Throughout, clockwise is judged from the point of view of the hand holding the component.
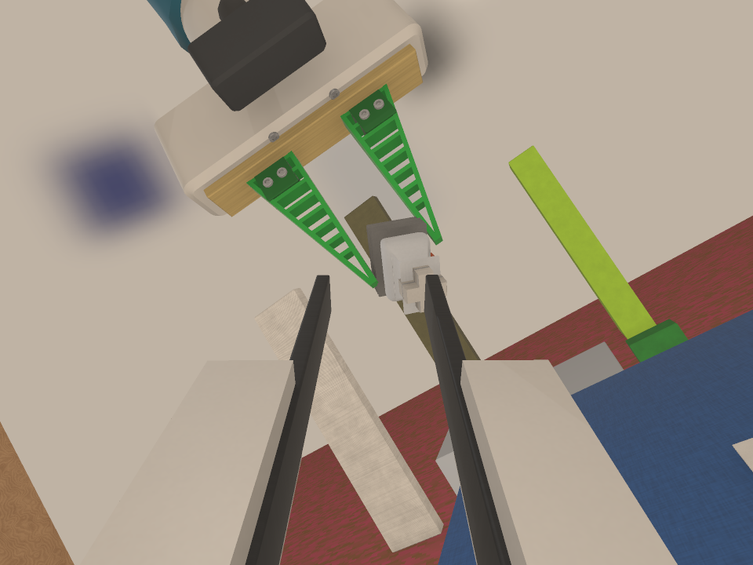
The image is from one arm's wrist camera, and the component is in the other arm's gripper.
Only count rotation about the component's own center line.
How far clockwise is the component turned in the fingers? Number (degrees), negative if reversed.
-26
